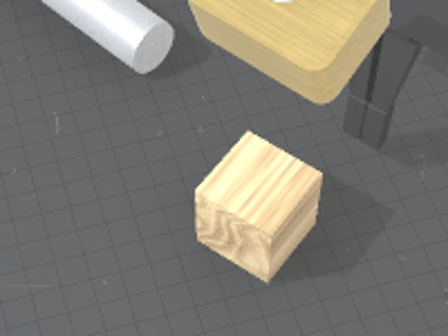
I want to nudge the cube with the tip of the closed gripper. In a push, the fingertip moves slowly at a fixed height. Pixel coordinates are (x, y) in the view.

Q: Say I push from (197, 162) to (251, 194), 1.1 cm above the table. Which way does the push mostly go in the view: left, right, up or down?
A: right

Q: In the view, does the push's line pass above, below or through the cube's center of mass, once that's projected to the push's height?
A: Above it

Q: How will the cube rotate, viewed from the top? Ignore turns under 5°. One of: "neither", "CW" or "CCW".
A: CW
